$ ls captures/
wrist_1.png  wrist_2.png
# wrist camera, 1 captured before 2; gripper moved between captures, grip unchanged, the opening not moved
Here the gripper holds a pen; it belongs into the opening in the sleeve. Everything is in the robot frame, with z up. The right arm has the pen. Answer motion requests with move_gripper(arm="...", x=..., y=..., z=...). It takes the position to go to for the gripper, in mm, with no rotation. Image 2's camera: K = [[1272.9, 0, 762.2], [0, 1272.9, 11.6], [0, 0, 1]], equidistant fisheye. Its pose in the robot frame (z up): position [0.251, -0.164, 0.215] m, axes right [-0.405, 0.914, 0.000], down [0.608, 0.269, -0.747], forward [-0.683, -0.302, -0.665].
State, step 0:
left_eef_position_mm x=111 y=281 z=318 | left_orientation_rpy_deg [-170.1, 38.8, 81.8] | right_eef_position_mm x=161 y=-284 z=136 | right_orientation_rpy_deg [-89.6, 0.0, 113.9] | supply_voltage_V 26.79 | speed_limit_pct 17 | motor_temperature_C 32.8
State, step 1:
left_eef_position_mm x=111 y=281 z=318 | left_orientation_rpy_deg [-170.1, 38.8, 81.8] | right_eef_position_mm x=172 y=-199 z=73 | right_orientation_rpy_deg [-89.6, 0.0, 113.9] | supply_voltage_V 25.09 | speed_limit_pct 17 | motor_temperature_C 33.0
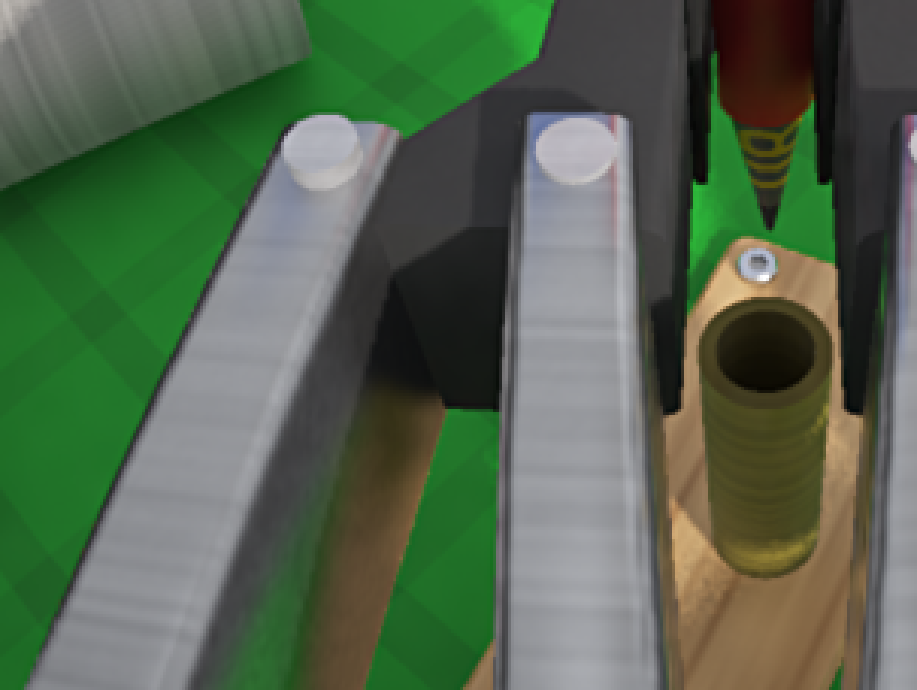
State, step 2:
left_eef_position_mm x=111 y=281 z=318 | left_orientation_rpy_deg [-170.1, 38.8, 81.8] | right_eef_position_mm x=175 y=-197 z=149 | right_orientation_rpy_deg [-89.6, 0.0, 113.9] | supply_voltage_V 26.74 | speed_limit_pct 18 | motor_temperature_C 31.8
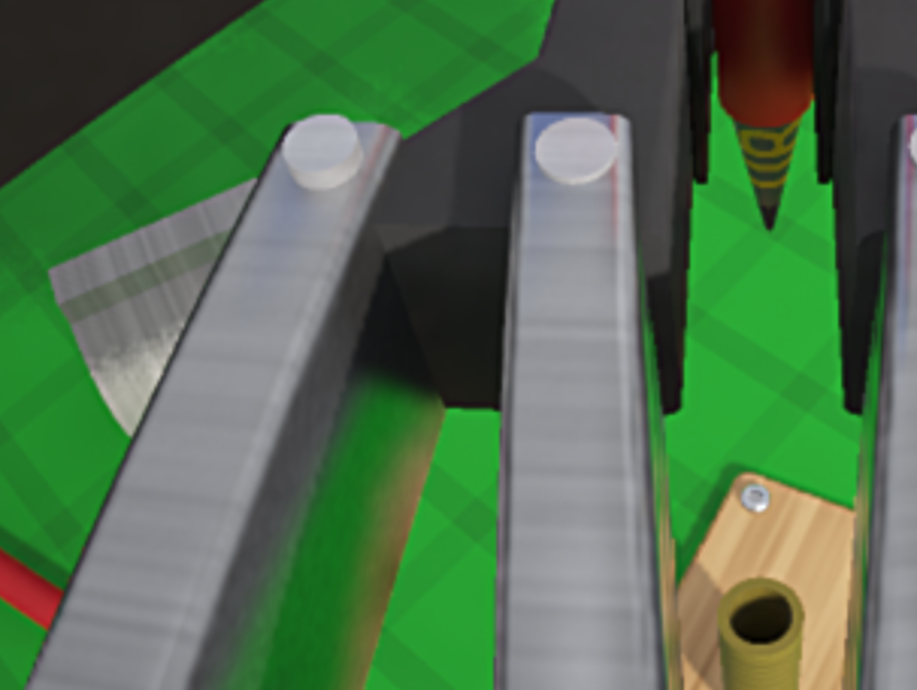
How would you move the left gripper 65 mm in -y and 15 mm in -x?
move_gripper(arm="left", x=96, y=216, z=318)

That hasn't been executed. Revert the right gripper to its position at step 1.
move_gripper(arm="right", x=172, y=-199, z=73)
